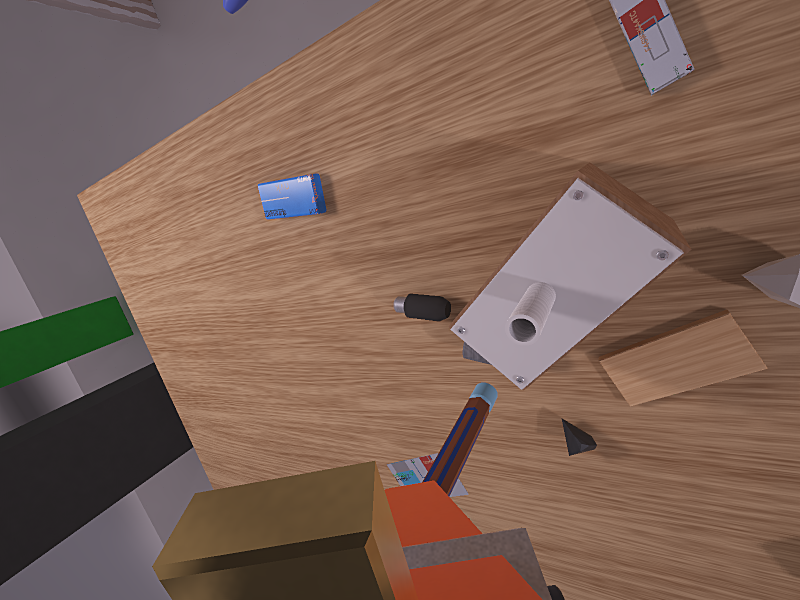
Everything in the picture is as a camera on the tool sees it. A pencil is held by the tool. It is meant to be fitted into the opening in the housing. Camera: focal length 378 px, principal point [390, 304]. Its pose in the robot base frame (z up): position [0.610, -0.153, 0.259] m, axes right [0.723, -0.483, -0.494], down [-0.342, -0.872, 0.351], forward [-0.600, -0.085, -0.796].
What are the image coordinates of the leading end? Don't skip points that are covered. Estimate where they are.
[487, 390]
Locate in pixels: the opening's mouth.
[522, 330]
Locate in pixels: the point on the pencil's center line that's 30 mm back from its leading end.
[454, 453]
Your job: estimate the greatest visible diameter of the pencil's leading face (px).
18 px
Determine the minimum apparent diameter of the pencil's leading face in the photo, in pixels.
13 px
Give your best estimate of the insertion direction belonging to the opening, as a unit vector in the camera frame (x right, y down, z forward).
[0.49, -0.35, 0.80]
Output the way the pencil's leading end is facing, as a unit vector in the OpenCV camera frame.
[0.50, -0.41, 0.76]
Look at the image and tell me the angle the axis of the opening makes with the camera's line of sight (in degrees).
27 deg
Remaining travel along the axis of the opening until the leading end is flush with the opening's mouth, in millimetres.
50.8 mm
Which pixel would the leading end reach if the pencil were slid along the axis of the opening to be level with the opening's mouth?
[520, 330]
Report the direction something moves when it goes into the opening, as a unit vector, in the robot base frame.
[0.00, 0.00, -1.00]
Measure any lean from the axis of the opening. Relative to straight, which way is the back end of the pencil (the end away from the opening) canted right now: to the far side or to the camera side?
Far side
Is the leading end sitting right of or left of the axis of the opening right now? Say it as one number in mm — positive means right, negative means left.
-0.9
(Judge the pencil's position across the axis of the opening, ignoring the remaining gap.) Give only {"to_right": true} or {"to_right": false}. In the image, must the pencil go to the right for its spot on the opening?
{"to_right": true}
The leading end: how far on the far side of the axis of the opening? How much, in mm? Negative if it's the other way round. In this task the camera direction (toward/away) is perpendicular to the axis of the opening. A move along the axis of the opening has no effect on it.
0.4
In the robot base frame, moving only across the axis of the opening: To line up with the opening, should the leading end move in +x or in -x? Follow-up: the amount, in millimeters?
+x, 0.9 mm
